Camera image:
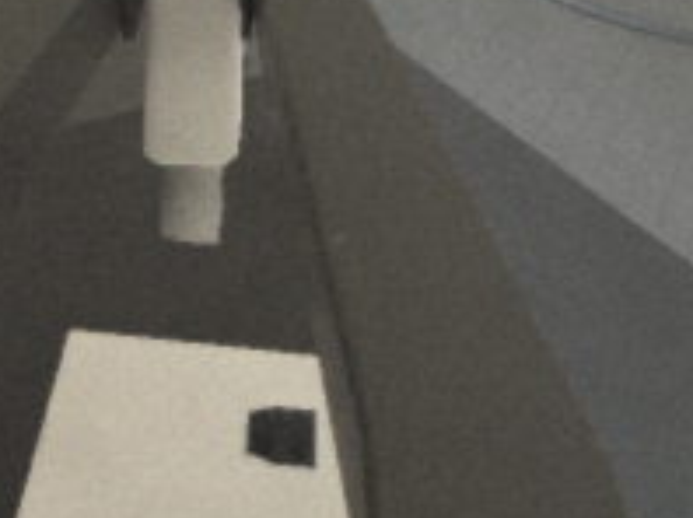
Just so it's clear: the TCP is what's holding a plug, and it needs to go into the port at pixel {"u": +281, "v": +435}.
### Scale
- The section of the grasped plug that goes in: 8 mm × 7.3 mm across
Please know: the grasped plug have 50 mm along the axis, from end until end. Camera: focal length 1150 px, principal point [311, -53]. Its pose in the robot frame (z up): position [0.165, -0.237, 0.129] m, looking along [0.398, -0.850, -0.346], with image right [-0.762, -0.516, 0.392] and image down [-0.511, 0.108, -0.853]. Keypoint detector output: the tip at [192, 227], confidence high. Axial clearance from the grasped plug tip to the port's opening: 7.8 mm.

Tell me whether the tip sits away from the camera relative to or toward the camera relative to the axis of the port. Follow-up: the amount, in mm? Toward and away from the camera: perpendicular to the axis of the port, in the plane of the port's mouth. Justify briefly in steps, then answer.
Tip at [192, 227], port at [281, 435]
Gap along the axis ≈ 7.8 mm
Pushed straight in, it lands at [186, 276]
Its miss has a component of 143.9 px away from the camera
Scale that way ≈ 5.83 px/mm
Offset = 143.9 / 5.83 = 24.7 mm
=> Away, 24.7 mm
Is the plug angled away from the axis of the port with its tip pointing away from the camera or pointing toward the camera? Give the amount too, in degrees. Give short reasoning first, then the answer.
Tip at [192, 227]
20 mm back along its center line: [194, 83]
If it were straight, that would be at [208, 90]
The difference has a component of 6.8 px away from the camera
At about 4.09 px/mm, that's 6.8 / 4.09 = 1.7 mm
Its back end leans asin(1.7 / 20) = 5° that way, so its tip points toward the camera
=> Toward, 5°
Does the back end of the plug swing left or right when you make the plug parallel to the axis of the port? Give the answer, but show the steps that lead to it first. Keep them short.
Tip at [192, 227]
20 mm back along its center line: [194, 83]
If it were straight, that would be at [208, 90]
The difference has a component of 15.8 px left
At about 8.2 px/mm, that's 15.8 / 8.2 = 1.9 mm
Its back end leans asin(1.9 / 20) = 5° that way, so its tip points right
=> Right
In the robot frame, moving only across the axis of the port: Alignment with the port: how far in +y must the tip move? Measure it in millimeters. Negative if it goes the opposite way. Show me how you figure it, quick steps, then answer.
Move right ≈ 13.9 mm, along [-0.82, -0.51, 0.26]
Move away from the camera ≈ -24.7 mm, along [0.53, -0.84, 0.01]
y: 13.9 × -0.51 + -24.7 × -0.84 = 13.7 mm
=> 13.7
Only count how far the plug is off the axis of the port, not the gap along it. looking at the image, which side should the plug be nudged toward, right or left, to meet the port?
right
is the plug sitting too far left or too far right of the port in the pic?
too far left
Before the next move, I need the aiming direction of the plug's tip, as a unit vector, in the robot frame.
[-0.34, -0.13, -0.93]
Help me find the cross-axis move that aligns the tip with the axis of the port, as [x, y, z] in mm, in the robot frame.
[-24.6, 13.7, 3.4]
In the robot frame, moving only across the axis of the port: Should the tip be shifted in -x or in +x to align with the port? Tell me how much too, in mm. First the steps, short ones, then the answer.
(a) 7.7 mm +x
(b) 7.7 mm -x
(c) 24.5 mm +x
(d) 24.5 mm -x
Move right ≈ 13.9 mm, along [-0.82, -0.51, 0.26]
Move away from the camera ≈ -24.7 mm, along [0.53, -0.84, 0.01]
x: 13.9 × -0.82 + -24.7 × 0.53 = -24.5 mm
=> d
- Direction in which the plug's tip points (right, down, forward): [-0.04, 0.95, 0.29]
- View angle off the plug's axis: 59°
